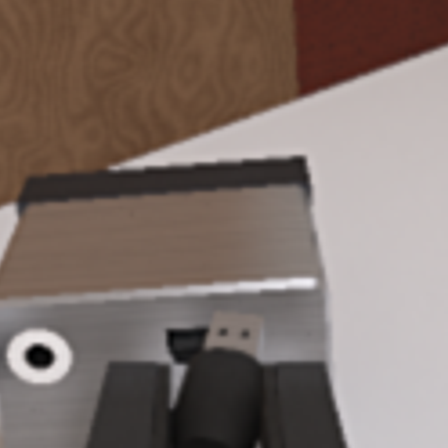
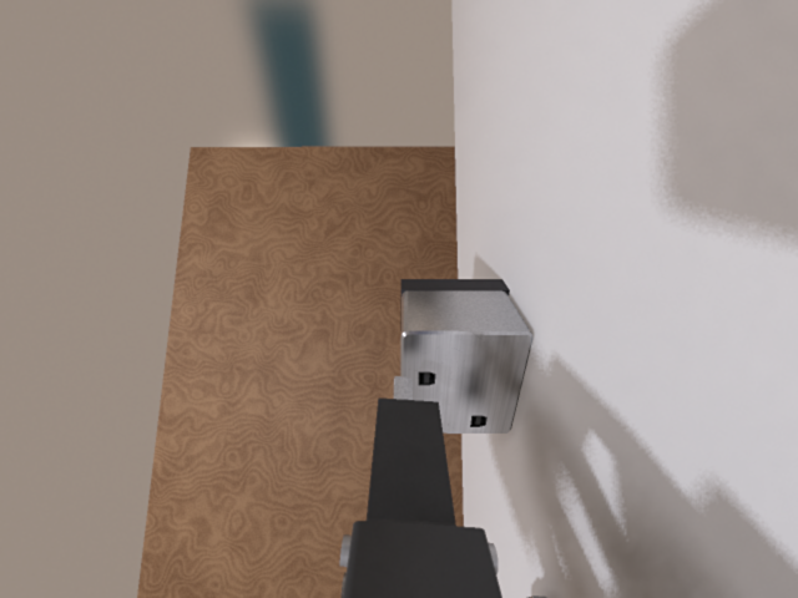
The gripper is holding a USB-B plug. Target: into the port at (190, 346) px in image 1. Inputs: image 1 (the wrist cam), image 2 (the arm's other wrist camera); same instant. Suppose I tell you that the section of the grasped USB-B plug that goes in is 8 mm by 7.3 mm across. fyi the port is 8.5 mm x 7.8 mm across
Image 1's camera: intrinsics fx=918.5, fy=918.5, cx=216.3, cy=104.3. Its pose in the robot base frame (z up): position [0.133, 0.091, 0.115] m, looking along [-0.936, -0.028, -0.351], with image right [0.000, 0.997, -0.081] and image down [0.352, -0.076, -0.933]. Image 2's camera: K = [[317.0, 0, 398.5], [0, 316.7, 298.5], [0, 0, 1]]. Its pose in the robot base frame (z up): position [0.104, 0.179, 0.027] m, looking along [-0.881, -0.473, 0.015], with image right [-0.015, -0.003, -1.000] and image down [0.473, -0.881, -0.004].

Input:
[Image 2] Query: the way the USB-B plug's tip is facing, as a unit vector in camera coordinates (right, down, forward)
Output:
[0.01, -0.62, 0.79]
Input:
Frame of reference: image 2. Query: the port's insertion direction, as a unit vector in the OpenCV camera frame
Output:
[0.01, -0.47, 0.88]
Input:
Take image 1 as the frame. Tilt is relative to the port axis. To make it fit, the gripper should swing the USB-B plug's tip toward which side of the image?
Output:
Left
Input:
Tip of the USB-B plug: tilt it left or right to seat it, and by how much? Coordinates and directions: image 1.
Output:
Left by 10°
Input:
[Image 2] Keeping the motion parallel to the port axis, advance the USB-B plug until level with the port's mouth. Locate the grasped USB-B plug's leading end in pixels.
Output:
(402, 362)
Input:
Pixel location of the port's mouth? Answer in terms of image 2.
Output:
(426, 378)
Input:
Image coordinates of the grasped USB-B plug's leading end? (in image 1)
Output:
(239, 331)
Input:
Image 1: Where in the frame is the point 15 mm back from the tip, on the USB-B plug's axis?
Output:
(224, 391)
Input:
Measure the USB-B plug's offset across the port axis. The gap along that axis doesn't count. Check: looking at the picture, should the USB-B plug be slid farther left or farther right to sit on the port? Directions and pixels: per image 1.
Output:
Farther left
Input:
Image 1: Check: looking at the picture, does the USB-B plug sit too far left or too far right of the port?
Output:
Too far right
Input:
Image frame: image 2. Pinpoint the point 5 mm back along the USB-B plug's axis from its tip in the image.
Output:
(402, 392)
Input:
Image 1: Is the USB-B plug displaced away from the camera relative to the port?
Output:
No
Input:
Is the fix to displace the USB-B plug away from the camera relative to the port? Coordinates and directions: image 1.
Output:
Yes
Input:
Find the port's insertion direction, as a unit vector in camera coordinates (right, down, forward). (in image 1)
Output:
[0.00, -0.35, 0.94]
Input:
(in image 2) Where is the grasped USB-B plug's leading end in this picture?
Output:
(402, 382)
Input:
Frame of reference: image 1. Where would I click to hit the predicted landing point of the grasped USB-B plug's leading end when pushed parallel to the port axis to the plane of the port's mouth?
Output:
(237, 290)
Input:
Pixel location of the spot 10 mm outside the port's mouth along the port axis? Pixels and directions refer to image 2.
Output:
(428, 394)
